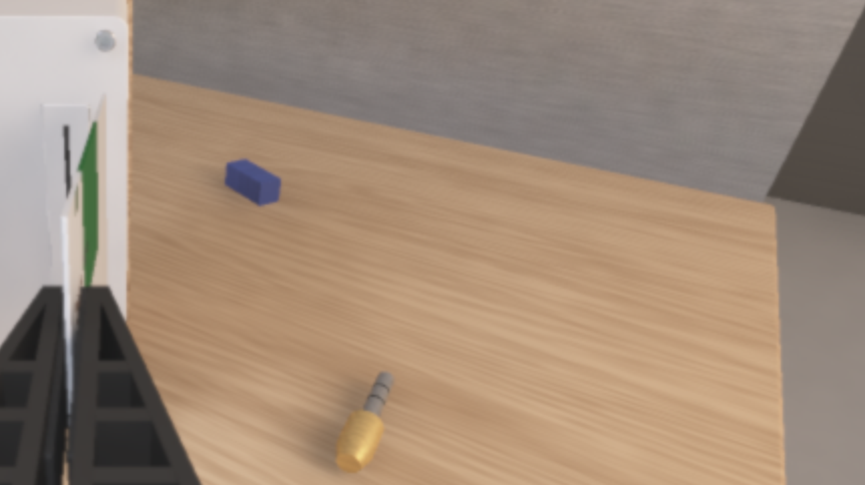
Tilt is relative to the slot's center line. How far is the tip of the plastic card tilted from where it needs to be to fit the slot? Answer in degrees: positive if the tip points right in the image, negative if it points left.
+3°
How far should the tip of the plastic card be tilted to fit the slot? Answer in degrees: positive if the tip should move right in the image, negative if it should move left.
-3°
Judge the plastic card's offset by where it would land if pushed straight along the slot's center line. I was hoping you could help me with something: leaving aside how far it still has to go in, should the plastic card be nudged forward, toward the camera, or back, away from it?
back
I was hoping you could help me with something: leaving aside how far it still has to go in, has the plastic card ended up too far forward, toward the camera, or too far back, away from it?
forward
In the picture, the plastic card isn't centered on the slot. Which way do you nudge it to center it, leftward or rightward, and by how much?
Leftward, 8.9 mm
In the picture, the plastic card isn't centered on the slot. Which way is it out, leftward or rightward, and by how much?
Rightward, 8.9 mm
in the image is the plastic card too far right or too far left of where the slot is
too far right
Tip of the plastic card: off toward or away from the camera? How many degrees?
Away, 5°
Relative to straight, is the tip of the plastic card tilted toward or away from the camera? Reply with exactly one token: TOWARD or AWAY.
AWAY
